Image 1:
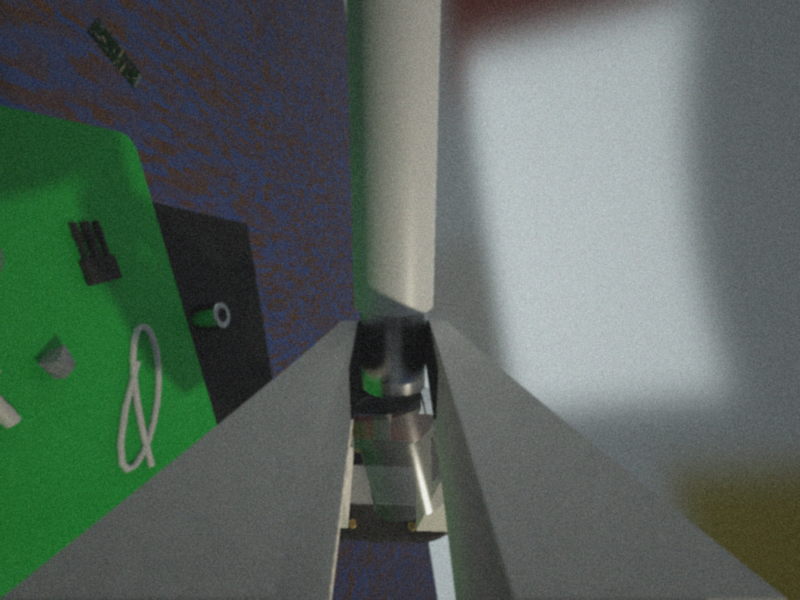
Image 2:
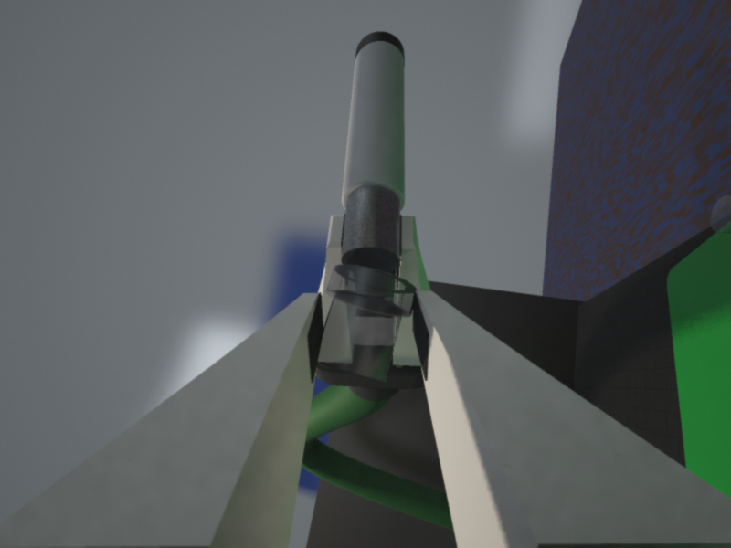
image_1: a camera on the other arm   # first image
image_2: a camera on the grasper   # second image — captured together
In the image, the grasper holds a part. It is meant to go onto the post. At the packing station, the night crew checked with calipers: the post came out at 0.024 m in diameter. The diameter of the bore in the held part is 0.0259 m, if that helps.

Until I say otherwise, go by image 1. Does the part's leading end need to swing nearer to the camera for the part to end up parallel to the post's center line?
Yes
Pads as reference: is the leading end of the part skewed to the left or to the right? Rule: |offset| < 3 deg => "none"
Left
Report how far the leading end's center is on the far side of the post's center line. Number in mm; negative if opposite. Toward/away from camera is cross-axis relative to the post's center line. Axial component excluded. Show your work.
Leading end at (388, 402), post at (393, 382)
Gap along the axis ≈ 6.2 mm
Pushed straight on, it lands at (388, 387)
Its miss has a component of 4.4 px nearer to the camera
Scale that way ≈ 1.25 px/mm
Offset = 4.4 / 1.25 = 3.5 mm
Answer: -3.5
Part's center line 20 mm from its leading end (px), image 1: (400, 453)
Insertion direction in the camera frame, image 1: [0.00, -0.97, -0.25]
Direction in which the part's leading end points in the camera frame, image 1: [-0.23, -0.97, -0.03]
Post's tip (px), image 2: (370, 262)
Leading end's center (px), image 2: (374, 280)
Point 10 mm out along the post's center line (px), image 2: (369, 284)
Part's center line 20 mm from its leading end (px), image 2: (361, 327)
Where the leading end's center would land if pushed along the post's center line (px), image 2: (375, 266)
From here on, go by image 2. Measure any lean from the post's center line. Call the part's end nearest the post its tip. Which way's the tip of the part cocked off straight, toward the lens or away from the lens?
Toward
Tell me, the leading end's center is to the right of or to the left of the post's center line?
Right
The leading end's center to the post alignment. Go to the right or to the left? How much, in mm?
2.0 mm left
